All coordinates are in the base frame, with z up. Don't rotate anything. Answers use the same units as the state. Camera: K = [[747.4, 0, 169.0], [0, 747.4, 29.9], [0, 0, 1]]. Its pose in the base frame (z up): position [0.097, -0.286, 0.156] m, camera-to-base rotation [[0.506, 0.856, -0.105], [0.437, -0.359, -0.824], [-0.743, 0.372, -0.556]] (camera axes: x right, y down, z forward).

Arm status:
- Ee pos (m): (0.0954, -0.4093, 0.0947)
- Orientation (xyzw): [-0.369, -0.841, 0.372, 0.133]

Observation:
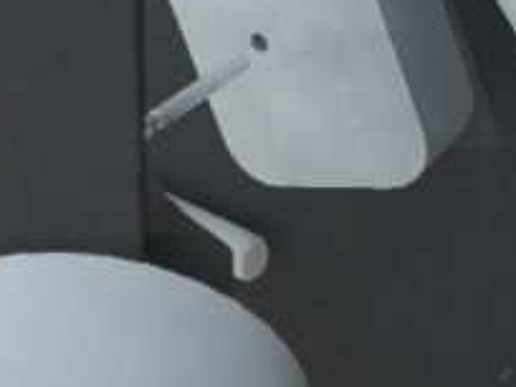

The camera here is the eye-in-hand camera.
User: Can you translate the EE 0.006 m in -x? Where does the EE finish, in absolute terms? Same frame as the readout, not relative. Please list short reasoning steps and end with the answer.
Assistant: Now at (0.0954, -0.4093, 0.0947)
Move by (-0.0060, 0.0000, 0.0000)
x: 0.0954 - 0.0060 = 0.0894
y: -0.4093 + 0.0000 = -0.4093
z: 0.0947 + 0.0000 = 0.0947
Final answer: (0.0894, -0.4093, 0.0947)
